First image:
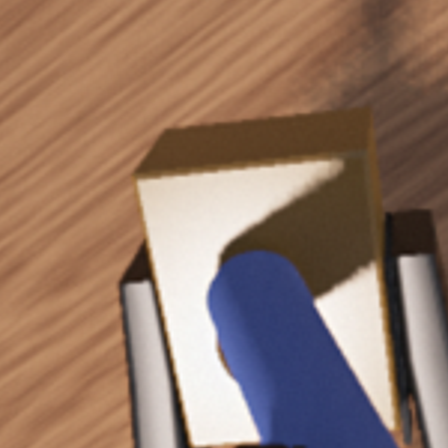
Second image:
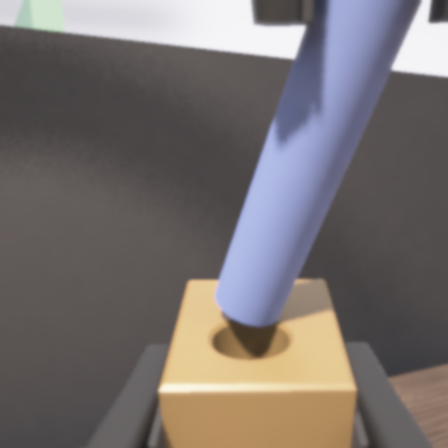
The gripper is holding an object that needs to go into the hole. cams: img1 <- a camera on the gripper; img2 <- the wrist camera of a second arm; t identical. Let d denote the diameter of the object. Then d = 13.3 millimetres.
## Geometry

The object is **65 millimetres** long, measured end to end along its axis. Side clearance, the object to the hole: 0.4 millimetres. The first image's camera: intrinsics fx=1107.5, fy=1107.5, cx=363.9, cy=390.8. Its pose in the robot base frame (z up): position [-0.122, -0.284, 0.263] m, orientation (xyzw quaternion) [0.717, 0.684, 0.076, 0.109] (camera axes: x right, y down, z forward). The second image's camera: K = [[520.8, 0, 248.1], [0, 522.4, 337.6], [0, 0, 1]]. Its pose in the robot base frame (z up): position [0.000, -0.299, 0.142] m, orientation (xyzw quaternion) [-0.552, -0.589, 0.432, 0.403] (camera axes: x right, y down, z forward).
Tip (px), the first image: [254, 296]
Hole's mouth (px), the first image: [270, 346]
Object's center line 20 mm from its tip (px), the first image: [293, 377]
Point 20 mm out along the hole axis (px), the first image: [253, 416]
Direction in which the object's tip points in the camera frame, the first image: [-0.31, -0.55, 0.78]
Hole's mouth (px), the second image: [250, 337]
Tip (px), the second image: [247, 302]
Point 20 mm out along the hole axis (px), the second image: [249, 229]
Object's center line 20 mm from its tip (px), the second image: [284, 211]
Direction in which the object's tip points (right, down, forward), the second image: [-0.31, 0.73, 0.61]
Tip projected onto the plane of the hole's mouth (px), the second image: [248, 314]
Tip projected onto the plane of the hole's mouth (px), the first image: [256, 288]
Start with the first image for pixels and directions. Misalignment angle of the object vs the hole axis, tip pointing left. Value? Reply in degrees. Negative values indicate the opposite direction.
21
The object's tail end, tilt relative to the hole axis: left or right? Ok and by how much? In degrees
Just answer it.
21° right
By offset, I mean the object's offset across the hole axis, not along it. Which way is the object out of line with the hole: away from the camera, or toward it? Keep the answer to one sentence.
It is out of line toward the camera.
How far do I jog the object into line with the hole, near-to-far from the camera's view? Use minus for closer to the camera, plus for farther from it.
+8 mm
